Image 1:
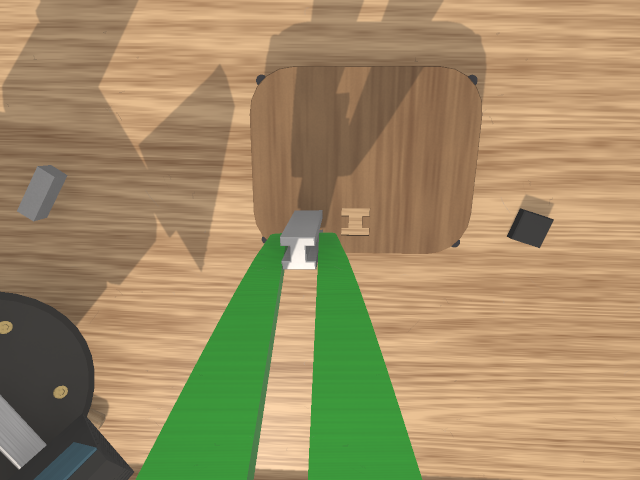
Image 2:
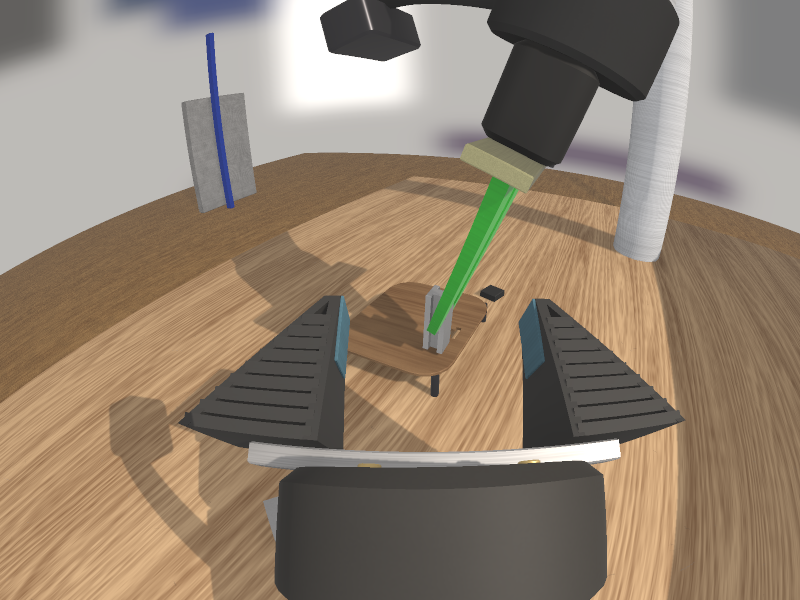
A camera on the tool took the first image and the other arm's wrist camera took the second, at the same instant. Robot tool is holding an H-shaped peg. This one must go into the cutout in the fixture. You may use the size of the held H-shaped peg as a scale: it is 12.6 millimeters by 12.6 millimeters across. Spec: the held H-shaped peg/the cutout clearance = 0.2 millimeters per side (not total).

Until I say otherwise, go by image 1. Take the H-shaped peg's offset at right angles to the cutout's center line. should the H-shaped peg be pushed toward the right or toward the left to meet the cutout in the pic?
toward the right

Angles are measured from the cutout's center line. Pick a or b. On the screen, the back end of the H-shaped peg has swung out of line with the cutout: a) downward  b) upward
a

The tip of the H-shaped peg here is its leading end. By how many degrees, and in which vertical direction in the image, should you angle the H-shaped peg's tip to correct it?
3.8° down

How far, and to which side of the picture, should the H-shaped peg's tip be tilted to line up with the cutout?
2.3° to the left

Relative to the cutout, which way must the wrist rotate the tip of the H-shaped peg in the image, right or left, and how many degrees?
Left, 2.3 degrees

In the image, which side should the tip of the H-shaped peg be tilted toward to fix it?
Left
